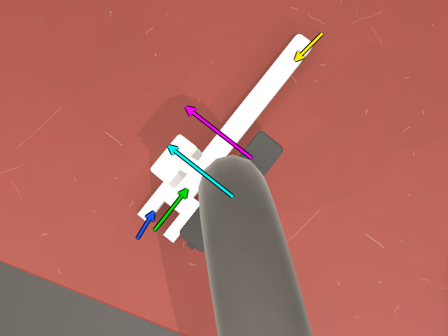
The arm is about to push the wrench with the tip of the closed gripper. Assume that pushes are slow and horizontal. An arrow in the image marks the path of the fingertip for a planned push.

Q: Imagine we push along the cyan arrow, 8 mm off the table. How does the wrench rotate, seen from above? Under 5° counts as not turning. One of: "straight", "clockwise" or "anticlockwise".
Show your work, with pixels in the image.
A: The push goes from [232, 195] to [169, 146].
In the image, it goes mostly left.
The center of mass is at [225, 141].
The push's line passes below the center of mass.
Pushing left, below the center of mass, turns it clockwise.
Answer: clockwise
